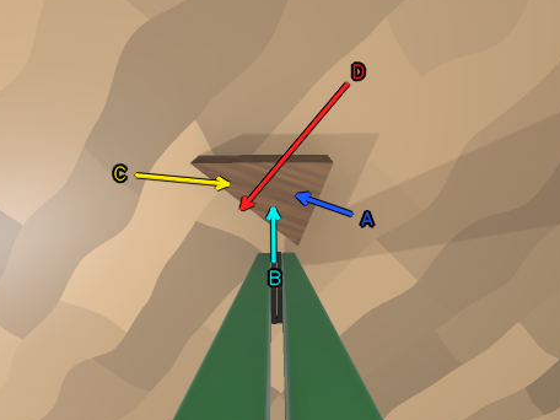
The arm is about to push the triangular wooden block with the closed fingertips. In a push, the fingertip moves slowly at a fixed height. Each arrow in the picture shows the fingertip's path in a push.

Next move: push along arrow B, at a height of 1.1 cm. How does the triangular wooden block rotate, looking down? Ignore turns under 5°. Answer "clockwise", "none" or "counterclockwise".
counterclockwise
